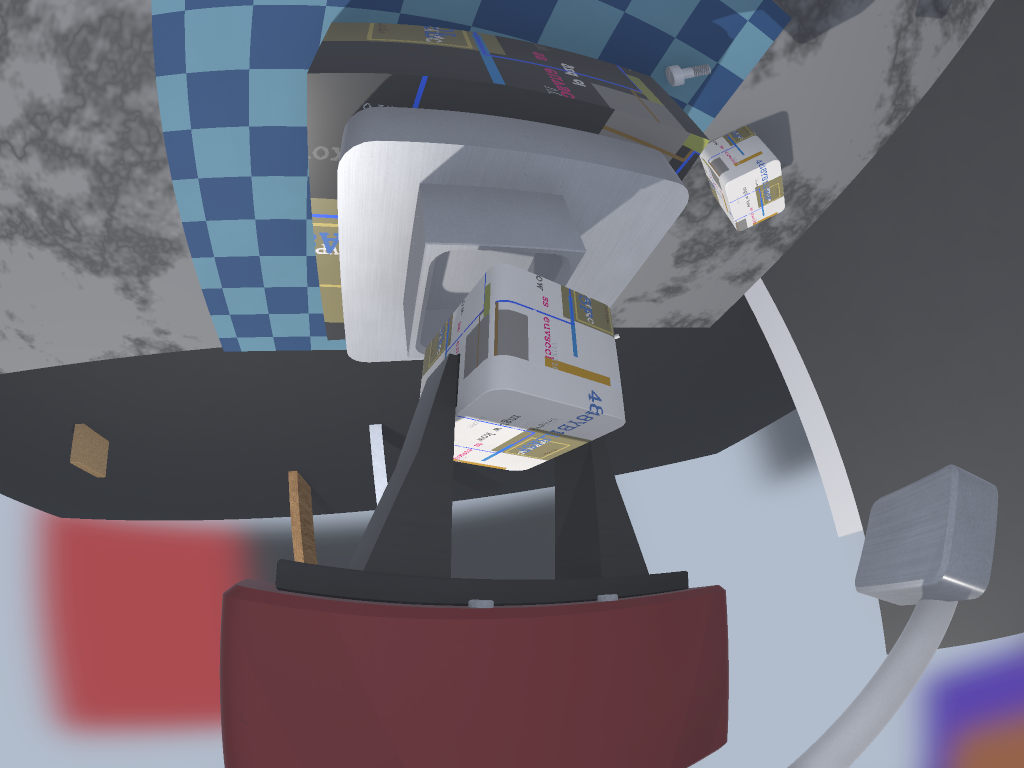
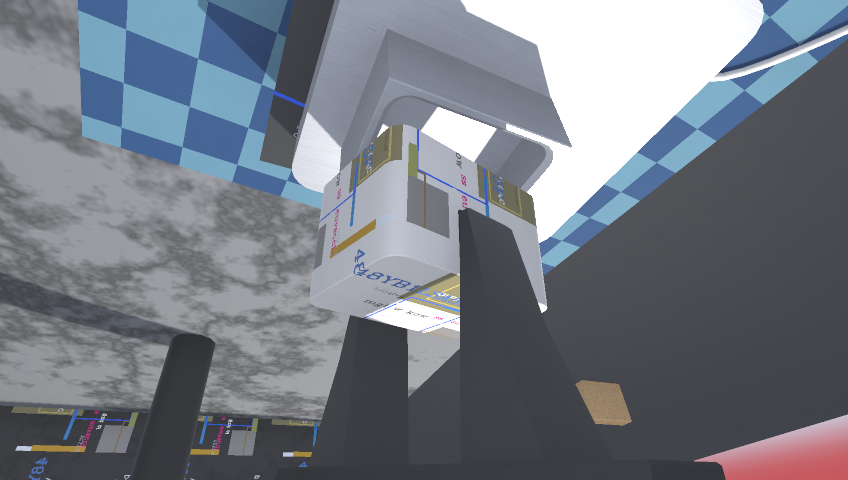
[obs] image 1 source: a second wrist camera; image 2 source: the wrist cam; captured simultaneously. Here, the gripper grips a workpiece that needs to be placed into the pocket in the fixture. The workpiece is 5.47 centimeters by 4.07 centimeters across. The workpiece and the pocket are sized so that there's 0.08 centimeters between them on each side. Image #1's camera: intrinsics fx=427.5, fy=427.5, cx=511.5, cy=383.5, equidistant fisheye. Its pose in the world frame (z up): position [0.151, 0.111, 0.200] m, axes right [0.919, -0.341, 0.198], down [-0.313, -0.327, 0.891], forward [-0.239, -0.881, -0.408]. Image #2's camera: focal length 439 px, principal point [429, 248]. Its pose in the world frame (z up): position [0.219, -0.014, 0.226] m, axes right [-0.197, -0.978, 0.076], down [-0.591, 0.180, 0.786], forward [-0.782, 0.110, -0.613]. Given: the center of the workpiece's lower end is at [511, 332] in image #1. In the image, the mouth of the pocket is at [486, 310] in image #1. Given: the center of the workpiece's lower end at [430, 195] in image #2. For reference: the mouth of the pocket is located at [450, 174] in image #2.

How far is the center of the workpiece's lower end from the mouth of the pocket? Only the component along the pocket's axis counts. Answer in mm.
17 mm
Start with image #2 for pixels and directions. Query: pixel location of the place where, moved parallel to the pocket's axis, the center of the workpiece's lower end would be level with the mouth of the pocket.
[426, 160]
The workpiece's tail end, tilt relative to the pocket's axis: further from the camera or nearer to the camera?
further
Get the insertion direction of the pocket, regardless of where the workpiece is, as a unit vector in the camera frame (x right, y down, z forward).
[-0.08, -0.79, 0.61]
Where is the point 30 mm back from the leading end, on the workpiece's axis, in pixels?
[430, 286]
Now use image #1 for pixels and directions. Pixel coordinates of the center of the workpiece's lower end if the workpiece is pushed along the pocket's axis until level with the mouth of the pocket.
[501, 291]
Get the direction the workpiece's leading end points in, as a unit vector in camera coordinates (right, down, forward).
[0.00, -0.89, 0.46]
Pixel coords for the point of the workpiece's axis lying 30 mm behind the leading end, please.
[511, 421]
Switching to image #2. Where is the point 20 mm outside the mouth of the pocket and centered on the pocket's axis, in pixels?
[457, 218]
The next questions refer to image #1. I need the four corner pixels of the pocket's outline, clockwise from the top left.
[438, 253], [570, 259], [519, 349], [419, 353]
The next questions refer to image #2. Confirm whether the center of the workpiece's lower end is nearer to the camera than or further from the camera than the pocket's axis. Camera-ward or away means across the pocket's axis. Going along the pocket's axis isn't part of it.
nearer
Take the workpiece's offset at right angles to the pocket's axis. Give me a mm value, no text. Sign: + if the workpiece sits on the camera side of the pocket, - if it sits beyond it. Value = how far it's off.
8
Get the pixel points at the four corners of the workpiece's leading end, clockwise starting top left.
[317, 191], [398, 117], [540, 199], [450, 245]
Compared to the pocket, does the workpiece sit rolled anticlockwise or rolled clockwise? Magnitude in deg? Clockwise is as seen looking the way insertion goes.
clockwise, 14.7°
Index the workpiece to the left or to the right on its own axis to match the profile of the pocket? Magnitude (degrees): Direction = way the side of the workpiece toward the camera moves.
left, 14.7°
